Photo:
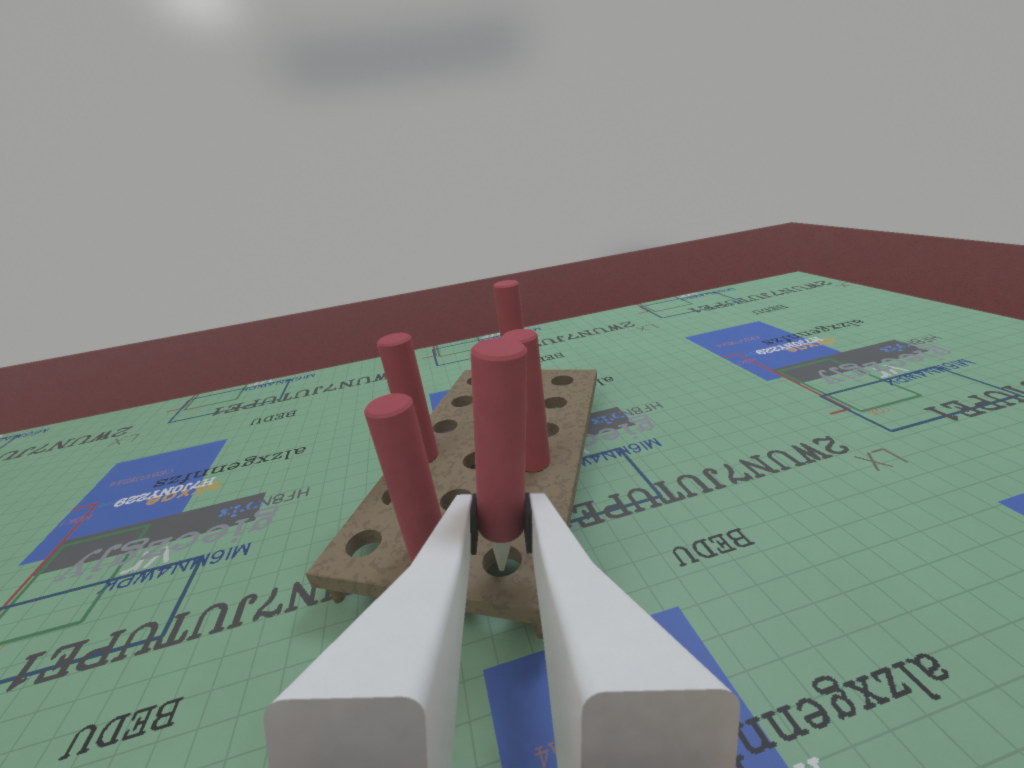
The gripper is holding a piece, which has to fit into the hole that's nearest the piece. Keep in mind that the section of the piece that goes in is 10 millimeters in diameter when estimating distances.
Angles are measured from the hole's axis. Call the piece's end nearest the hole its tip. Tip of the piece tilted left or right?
Left
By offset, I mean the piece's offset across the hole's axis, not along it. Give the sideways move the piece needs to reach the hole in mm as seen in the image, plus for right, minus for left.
+0.7 mm
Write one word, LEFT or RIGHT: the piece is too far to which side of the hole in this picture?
LEFT
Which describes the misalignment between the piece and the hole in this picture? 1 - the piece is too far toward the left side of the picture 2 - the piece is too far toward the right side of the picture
1
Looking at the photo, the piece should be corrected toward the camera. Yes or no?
No
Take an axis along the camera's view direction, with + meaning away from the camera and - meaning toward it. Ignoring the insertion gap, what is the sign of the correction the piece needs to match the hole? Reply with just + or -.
+
